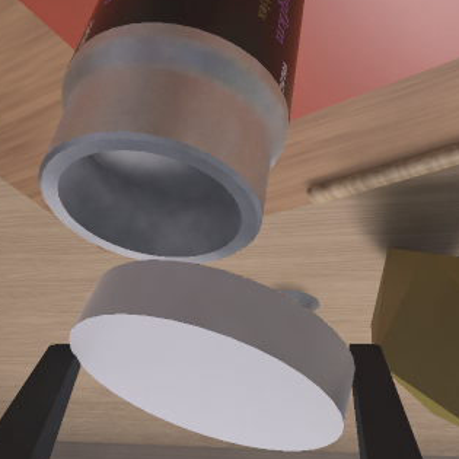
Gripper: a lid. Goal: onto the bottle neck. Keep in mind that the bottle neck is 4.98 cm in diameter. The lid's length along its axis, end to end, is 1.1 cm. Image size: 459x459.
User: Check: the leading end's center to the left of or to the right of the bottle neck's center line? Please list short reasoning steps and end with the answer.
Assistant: Leading end at x=222, y=337, bottle neck at x=150, y=209
Gap along the axis ≈ 23.7 mm
Pushed straight on, it lands at x=238, y=240
Its miss has a component of 92.4 px to the right
Scale that way ≈ 4.45 px/mm
Offset = 92.4 / 4.45 = 20.8 mm
So: right

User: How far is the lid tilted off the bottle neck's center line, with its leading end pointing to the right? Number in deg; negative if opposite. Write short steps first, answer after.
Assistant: Leading end at x=222, y=337
10 mm back along its center line: x=205, y=383
If it were straight, that would be at x=213, y=386
The difference has a component of 8.6 px to the left
At about 5.06 px/mm, that's 8.6 / 5.06 = 1.7 mm
Its tail end leans asin(1.7 / 10) = 10° that way, so its leading end points to the right
So: 10

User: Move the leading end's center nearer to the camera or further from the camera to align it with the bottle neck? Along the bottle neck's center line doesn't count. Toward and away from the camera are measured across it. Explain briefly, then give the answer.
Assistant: Leading end at x=222, y=337, bottle neck at x=150, y=209
Gap along the axis ≈ 23.7 mm
Pushed straight on, it lands at x=238, y=240
Its miss has a component of 12.0 px further from the camera
Scale that way ≈ 2.35 px/mm
Offset = 12.0 / 2.35 = 5.1 mm
So: nearer
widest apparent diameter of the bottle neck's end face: 220 px
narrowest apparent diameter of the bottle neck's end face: 117 px
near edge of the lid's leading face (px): x=245, y=276
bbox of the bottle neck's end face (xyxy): [41, 139, 257, 264]
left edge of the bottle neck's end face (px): x=41, y=187
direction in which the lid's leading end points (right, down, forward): [0.26, -0.72, 0.64]
